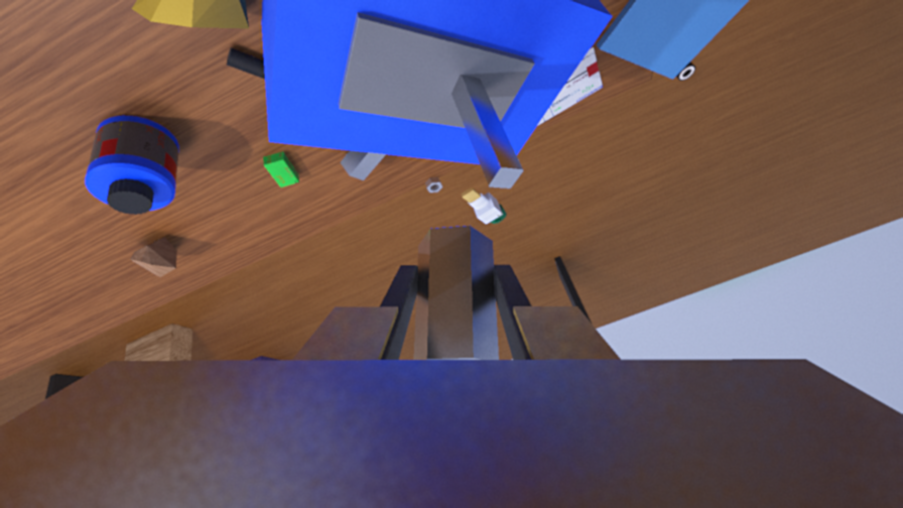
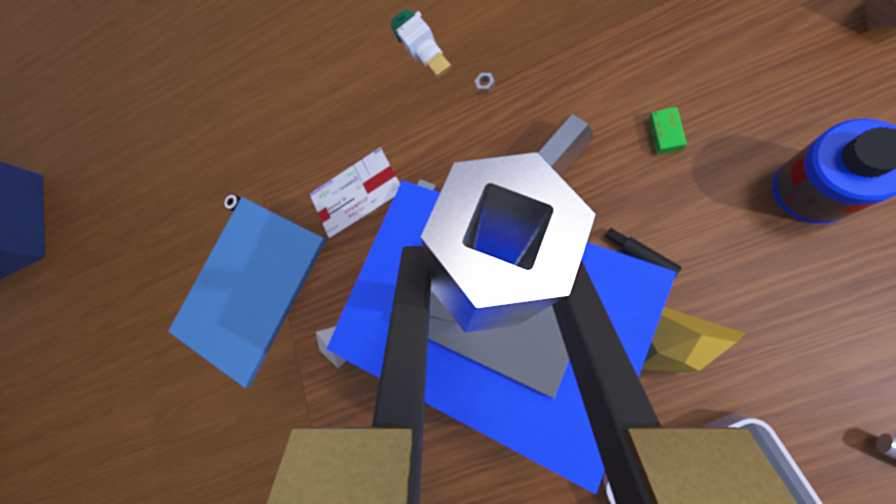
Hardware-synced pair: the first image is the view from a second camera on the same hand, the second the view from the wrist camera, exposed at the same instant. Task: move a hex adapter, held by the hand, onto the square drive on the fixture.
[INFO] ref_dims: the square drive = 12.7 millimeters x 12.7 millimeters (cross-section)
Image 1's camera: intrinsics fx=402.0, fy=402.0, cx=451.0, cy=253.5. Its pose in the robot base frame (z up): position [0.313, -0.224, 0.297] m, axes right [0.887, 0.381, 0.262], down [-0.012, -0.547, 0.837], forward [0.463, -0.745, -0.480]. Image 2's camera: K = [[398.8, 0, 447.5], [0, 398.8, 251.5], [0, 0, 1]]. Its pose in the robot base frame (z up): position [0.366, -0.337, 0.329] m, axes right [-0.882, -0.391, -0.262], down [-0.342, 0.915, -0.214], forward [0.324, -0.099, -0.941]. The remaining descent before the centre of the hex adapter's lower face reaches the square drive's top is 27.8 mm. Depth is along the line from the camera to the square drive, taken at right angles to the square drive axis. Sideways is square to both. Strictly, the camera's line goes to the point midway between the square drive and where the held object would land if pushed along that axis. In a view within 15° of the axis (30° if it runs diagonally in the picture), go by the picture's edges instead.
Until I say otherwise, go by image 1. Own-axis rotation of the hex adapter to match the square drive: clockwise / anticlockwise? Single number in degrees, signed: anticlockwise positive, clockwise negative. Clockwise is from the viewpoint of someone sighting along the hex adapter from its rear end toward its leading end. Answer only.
-2.1
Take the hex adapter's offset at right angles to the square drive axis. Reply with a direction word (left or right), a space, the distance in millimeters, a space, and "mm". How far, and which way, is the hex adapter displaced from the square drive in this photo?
left 30 mm
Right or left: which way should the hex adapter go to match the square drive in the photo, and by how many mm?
Right, 30 mm
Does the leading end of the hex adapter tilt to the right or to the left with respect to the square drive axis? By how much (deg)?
15.6 deg right
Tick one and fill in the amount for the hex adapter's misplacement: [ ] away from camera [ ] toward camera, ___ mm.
Toward camera, 10 mm
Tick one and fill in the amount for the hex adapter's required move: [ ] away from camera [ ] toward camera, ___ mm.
Away from camera, 10 mm
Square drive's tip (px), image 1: (505, 178)
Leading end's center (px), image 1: (455, 242)
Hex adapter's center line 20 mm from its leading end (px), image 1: (455, 287)
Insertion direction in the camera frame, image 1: [-0.26, -0.84, 0.48]
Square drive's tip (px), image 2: (414, 293)
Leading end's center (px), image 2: (483, 283)
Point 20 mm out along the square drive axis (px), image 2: (393, 286)
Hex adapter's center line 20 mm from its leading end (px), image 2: (490, 267)
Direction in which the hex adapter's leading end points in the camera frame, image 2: [0.00, 0.28, 0.96]
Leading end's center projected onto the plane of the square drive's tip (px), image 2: (497, 294)
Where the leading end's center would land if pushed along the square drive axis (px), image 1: (438, 191)
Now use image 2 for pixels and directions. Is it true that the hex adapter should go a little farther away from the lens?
Yes
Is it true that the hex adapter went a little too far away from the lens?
No
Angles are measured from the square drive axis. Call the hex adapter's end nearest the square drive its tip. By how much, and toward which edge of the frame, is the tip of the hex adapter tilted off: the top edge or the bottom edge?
9.7° toward the bottom edge
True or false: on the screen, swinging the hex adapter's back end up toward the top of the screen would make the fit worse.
True
